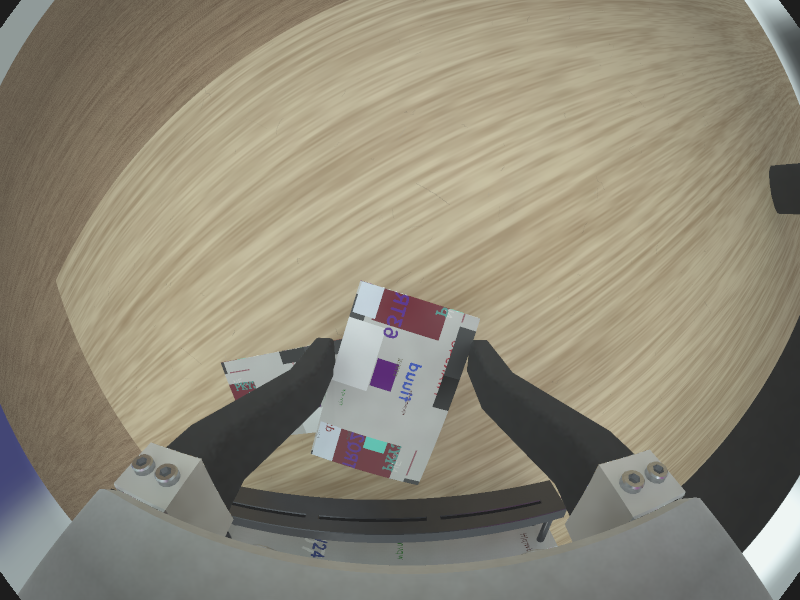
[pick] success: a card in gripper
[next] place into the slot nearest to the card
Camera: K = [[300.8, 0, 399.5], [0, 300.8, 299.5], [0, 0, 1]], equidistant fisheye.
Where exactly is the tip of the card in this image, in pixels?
(364, 471)

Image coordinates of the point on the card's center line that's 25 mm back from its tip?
(378, 428)

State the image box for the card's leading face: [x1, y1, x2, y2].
[313, 454, 415, 484]

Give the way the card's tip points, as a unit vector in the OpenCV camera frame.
[-0.30, 0.95, 0.00]

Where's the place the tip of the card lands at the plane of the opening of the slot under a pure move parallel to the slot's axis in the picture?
(369, 508)

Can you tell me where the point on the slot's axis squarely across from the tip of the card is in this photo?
(366, 482)

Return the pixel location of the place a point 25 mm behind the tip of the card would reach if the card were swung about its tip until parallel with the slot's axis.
(359, 430)

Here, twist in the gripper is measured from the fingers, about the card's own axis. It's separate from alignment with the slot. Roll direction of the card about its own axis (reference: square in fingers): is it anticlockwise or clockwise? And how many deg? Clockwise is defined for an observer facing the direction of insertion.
Anticlockwise, 1 degree

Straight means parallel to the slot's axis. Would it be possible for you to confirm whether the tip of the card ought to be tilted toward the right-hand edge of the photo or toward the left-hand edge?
It ought to be tilted toward the right-hand edge.

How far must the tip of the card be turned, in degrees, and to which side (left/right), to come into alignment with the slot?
21 degrees, right

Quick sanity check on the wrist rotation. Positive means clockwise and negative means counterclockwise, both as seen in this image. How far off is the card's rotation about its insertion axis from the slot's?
2°

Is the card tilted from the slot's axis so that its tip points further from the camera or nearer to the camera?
Nearer

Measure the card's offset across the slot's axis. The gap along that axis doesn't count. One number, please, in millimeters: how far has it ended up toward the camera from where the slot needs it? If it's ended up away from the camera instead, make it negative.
-8.6 mm

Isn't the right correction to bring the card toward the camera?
Yes
